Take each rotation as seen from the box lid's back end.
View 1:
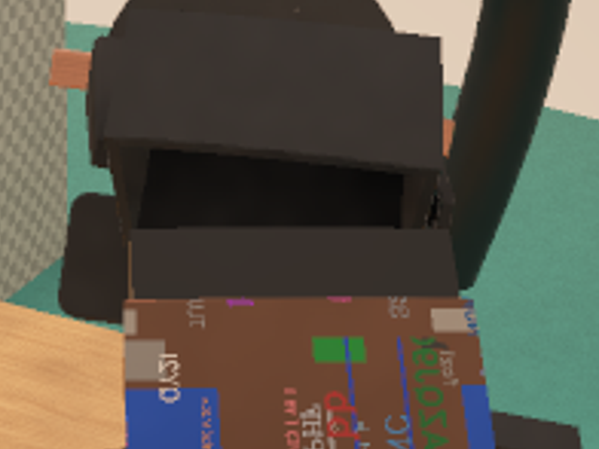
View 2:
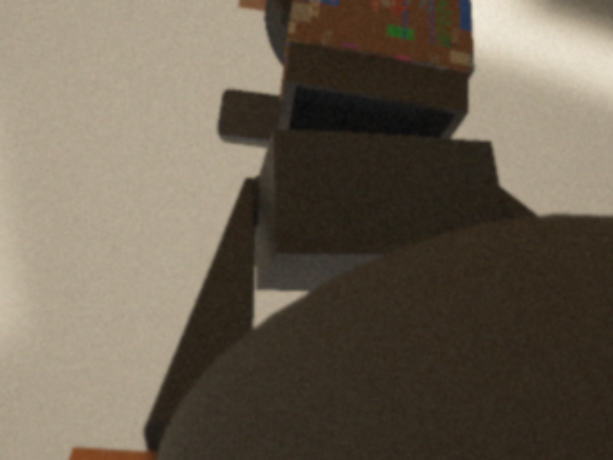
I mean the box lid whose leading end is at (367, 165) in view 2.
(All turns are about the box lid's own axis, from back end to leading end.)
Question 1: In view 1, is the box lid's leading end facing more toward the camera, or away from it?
Toward

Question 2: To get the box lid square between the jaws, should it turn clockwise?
No
